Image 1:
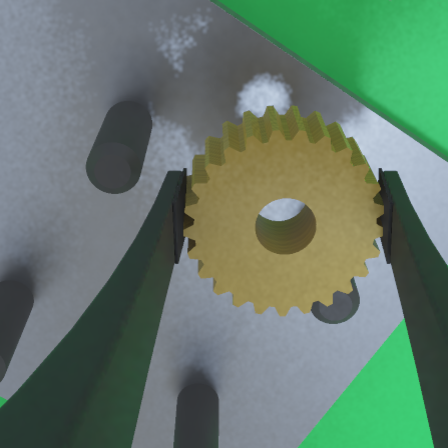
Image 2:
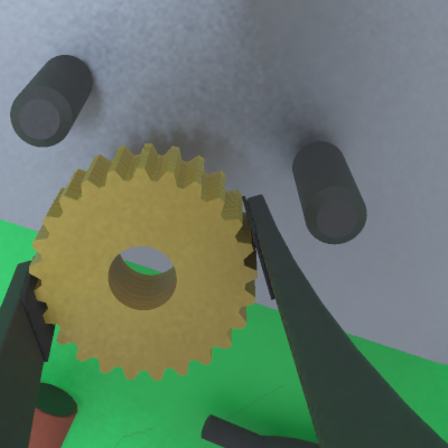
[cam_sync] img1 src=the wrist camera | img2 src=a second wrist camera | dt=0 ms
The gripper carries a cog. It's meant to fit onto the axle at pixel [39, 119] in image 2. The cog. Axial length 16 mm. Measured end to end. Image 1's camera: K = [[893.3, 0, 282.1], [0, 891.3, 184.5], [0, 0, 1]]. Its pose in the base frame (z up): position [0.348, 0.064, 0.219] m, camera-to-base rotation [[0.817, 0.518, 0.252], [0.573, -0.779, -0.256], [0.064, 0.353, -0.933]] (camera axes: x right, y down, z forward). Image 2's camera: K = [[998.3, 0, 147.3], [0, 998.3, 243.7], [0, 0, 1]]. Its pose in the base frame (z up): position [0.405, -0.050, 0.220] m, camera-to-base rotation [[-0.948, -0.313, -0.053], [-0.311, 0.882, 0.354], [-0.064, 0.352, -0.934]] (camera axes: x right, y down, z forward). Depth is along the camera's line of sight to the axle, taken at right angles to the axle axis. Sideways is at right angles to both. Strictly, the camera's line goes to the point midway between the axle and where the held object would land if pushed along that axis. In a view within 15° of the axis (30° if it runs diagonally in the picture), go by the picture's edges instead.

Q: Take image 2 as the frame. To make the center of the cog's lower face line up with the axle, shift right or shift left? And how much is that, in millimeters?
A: left, 27.0 mm
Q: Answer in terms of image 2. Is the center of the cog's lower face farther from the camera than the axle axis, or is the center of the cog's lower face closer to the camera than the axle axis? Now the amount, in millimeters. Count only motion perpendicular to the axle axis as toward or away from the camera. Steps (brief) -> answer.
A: Image 2: leading end at (150, 245), axle at (39, 119)
Image 1: leading end at (279, 195), axle at (335, 306)
Let g be the gap along the axis, d the offset away from image 2's camera, and s the offset to the right in image 2
s ≈ 27.0 mm
In image 2 it looks 7.1 mm out along the axis: 0.29 g + 0.93 d - 0.25 s = 7.1
In image 1 it looks -24.9 mm out along the axis: 0.49 g - 0.54 d - 0.68 s = -24.9
Solving: g = 2.3 mm, d = 14.2 mm
=> farther, 14.2 mm
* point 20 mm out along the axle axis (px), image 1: (347, 353)
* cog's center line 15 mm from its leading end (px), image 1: (285, 224)
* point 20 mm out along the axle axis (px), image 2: (19, 148)
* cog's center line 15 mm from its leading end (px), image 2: (142, 275)
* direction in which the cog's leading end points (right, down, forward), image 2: [0.08, -0.35, 0.93]
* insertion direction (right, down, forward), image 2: [0.06, -0.35, 0.93]
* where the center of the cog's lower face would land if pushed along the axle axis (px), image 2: (150, 240)
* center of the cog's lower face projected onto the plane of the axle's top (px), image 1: (278, 190)
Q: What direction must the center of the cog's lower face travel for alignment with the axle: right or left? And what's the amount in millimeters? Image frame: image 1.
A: right, 6.9 mm
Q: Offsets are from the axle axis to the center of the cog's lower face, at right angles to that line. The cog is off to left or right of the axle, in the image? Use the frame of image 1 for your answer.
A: Left
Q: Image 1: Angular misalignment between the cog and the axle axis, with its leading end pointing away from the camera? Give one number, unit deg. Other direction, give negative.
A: -1
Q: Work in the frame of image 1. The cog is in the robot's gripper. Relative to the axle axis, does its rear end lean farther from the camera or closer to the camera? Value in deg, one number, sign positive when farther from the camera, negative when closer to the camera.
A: 1
